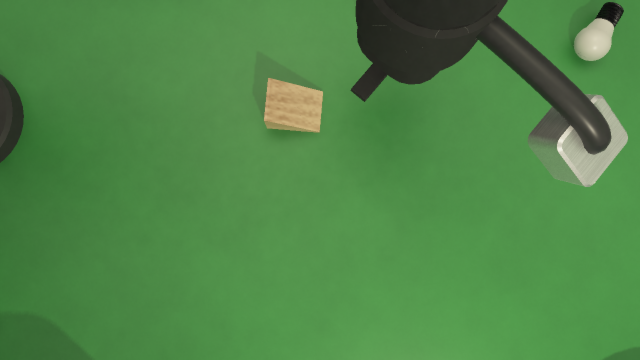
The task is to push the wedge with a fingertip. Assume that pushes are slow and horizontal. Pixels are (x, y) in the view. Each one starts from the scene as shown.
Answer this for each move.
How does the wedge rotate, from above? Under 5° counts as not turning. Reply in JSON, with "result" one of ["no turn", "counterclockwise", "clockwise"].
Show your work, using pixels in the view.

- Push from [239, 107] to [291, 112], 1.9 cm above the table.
Center of mass: [287, 106]
Looking along the push, its line passes 0.6 cm right of the center of mass.
Pushing on the right turns it counterclockwise.
Answer: {"result": "counterclockwise"}

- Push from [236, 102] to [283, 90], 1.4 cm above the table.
Center of mass: [287, 106]
Looking along the push, its line passes 1.2 cm left of the center of mass.
Pushing on the left turns it clockwise.
Answer: {"result": "clockwise"}

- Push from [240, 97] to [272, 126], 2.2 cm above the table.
Center of mass: [287, 106]
Looking along the push, its line passes 2.1 cm right of the center of mass.
Pushing on the right turns it counterclockwise.
Answer: {"result": "counterclockwise"}

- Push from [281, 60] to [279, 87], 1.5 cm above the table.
Center of mass: [287, 106]
Looking along the push, its line passes 0.7 cm right of the center of mass.
Pushing on the right turns it counterclockwise.
Answer: {"result": "counterclockwise"}

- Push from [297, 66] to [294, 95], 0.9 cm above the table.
Center of mass: [287, 106]
Looking along the push, its line passes 0.5 cm left of the center of mass.
Pushing on the left turns it clockwise.
Answer: {"result": "clockwise"}

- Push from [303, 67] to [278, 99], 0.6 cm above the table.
Center of mass: [287, 106]
Looking along the push, its line passes 1.0 cm right of the center of mass.
Pushing on the right turns it counterclockwise.
Answer: {"result": "counterclockwise"}
